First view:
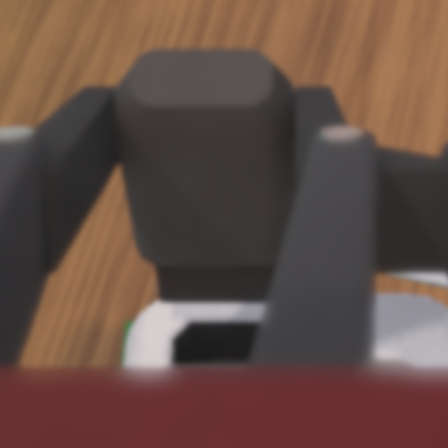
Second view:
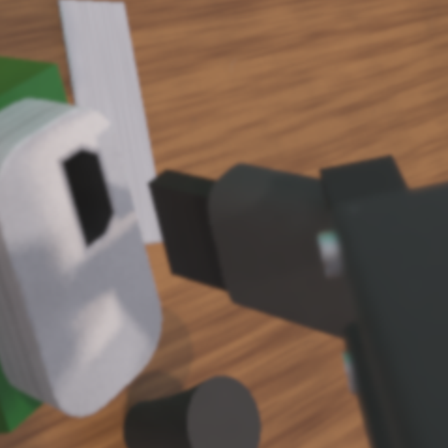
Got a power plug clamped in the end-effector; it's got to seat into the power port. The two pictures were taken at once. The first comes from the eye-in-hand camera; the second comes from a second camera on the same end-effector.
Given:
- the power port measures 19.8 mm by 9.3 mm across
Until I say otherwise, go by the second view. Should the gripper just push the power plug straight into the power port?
Yes. It's lined up and straight, so push it straight in.

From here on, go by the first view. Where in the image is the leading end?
[220, 281]

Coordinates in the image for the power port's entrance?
[226, 344]

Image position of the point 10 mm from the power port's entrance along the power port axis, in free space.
[223, 317]

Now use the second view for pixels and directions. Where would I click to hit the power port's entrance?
[90, 194]

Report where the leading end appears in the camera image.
[173, 216]

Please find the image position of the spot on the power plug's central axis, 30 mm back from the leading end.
[308, 252]

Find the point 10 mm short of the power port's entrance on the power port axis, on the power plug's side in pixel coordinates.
[125, 203]

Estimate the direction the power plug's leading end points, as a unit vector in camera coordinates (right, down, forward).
[-0.73, -0.06, 0.68]

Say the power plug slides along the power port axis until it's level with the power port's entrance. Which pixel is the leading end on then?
[89, 194]

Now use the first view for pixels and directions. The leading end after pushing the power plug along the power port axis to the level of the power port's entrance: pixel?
[226, 344]
